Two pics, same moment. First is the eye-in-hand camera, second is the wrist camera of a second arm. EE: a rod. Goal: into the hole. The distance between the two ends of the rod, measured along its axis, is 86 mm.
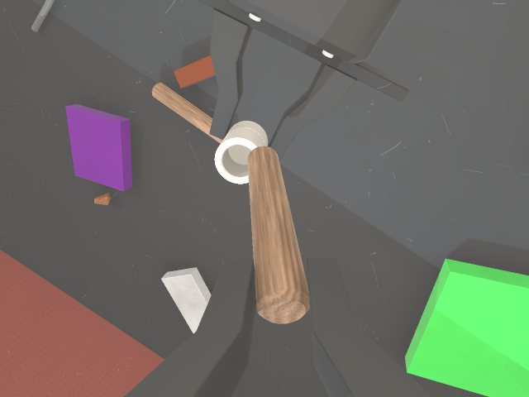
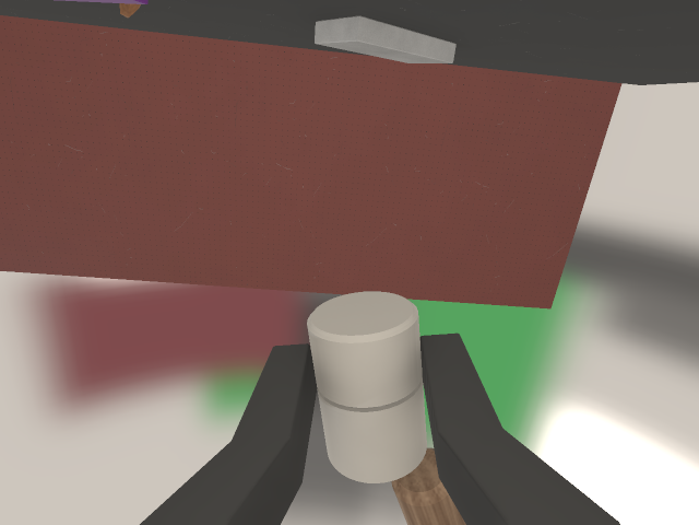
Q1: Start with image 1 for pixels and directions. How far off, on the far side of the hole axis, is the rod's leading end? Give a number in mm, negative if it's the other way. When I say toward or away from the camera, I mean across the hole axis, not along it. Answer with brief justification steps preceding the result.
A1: Image 1: tip at [262, 158], hole at [238, 161]
Image 2: tip at [420, 469], hole at [376, 442]
Let g be the gap along the axis, d the offset away from image 1's camera, and s the offset to the right in image 1
s ≈ 11.0 mm
In image 1 it looks -6.3 mm out along the axis: 0.39 g + 0.92 d - 0.08 s = -6.3
In image 2 it looks 6.8 mm out along the axis: 0.75 g - 0.66 d + 0.11 s = 6.8
Solving: g = 1.7 mm, d = -6.6 mm
Final answer: -6.6
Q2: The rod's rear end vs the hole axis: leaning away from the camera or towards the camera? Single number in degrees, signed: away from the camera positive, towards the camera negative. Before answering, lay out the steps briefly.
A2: Tip at [262, 158]
50 mm back along its center line: [272, 224]
If it were straight, that would be at [251, 206]
The difference has a component of 12.2 px away from the camera
At about 2.35 px/mm, that's 12.2 / 2.35 = 5.2 mm
Its rear end leans asin(5.2 / 50) = 6° that way, so its tip points towards the camera
Final answer: 6
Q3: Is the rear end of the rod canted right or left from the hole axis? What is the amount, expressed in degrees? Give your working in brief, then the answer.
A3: Tip at [262, 158]
50 mm back along its center line: [272, 224]
If it were straight, that would be at [251, 206]
The difference has a component of 26.0 px right
At about 2.72 px/mm, that's 26.0 / 2.72 = 9.6 mm
Its rear end leans asin(9.6 / 50) = 11° that way, so its tip points left
Final answer: right, 11 degrees
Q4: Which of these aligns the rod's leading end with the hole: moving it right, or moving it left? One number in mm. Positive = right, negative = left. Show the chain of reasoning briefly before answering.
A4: Tip at [262, 158], hole at [238, 161]
Gap along the axis ≈ 1.6 mm
Pushed straight in, it lands at [262, 157]
Its miss has a component of 21.5 px right
Scale that way ≈ 1.96 px/mm
Offset = 21.5 / 1.96 = 11.0 mm
Final answer: -11.0
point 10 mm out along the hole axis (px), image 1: [235, 169]
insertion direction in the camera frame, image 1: [0.07, -0.47, 0.88]
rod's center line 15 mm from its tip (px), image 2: [435, 511]
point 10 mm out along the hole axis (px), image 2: [379, 473]
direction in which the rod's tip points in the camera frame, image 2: [-0.31, -0.88, -0.35]
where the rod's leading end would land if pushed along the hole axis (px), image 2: [420, 463]
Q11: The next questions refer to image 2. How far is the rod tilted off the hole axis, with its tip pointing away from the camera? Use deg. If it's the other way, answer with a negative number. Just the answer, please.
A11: -5
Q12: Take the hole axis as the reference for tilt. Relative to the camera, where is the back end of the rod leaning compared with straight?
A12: Away from the camera
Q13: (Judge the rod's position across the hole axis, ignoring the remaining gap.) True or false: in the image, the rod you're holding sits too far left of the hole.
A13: False
